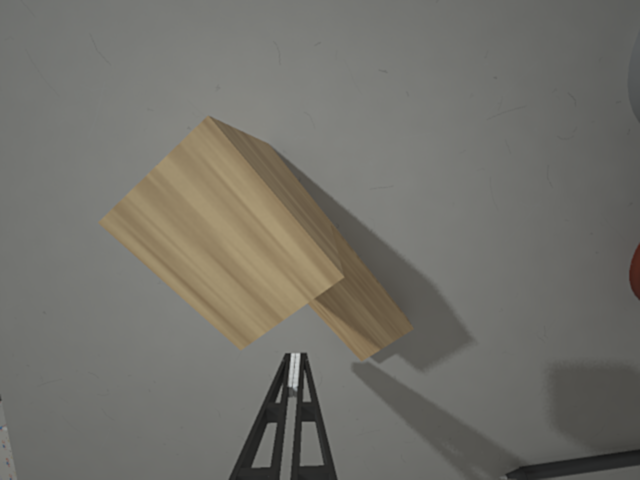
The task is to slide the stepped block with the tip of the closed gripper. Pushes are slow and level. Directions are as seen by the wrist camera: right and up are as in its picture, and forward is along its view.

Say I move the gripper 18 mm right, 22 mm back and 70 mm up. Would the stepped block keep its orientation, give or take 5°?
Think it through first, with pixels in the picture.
The push goes from (296, 358) to (342, 192).
In the picture, it goes mostly up.
The center of mass is at (283, 241).
The push's line passes right of the center of mass.
Pushing up, right of the center of mass, turns it counterclockwise.
Answer: No

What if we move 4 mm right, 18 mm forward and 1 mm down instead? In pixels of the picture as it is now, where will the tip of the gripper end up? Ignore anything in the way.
(307, 342)

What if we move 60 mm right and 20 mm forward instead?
(413, 339)

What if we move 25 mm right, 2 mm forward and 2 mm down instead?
(352, 359)

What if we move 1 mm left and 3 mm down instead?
(293, 364)

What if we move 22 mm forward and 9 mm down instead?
(300, 354)
